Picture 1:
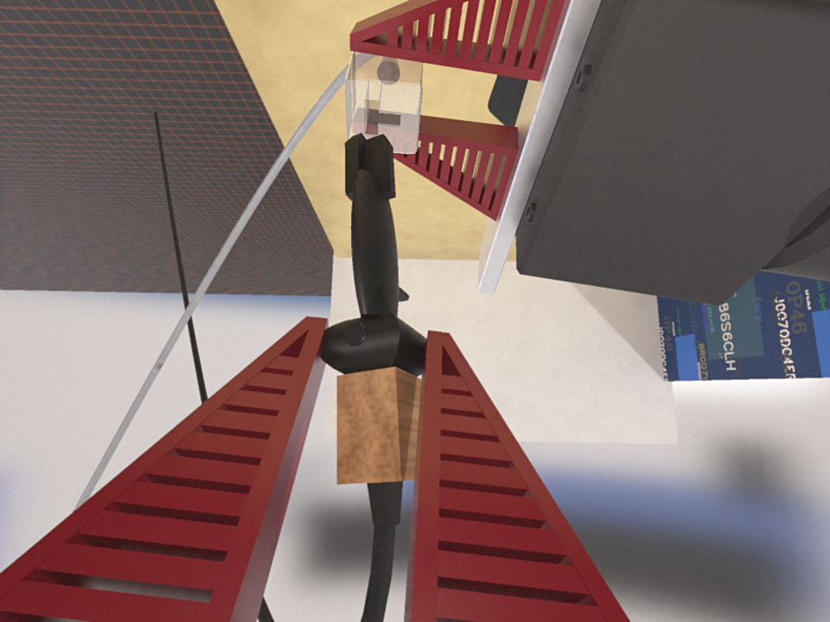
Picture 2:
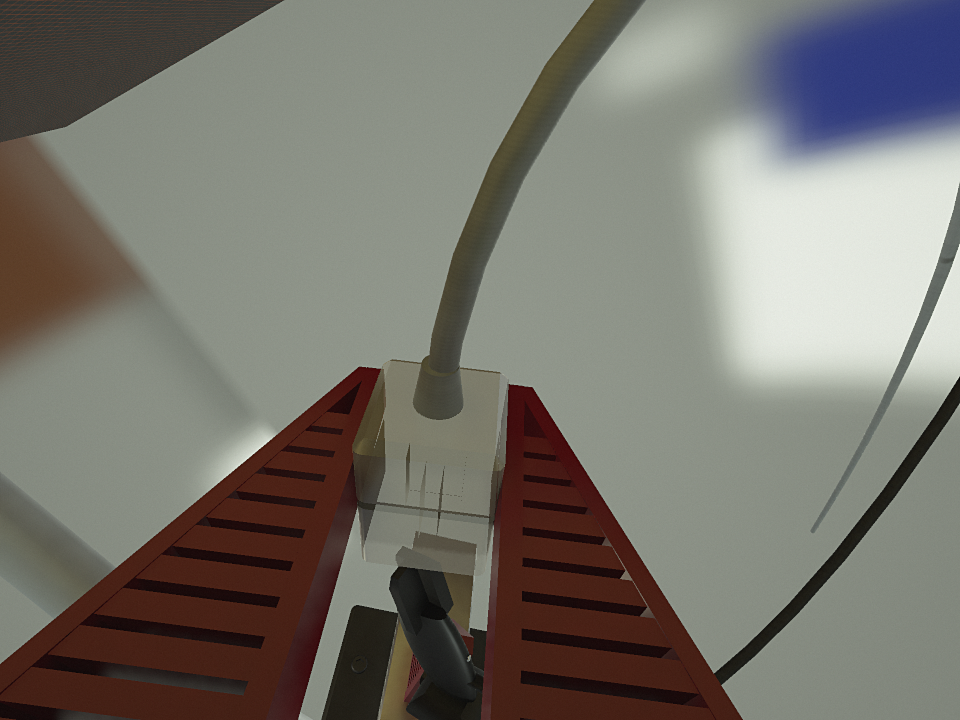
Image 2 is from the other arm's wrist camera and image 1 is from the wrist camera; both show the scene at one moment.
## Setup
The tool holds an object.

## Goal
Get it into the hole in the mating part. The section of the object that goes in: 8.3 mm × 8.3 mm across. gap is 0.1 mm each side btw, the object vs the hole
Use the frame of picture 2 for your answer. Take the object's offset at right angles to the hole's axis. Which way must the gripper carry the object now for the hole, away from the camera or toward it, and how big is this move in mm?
Toward the camera, 1.9 mm.
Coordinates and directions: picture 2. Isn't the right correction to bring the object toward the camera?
Yes
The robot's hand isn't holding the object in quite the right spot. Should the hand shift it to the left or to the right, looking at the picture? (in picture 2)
It should shift it to the right.
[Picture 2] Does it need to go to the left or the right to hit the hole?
right
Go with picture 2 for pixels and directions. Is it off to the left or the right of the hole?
left
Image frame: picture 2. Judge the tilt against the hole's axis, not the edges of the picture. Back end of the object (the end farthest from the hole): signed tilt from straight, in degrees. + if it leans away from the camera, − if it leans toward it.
-9°
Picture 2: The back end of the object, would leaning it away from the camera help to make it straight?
Yes
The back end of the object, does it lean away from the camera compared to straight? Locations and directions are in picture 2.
No
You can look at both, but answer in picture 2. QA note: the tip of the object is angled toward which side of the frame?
Left
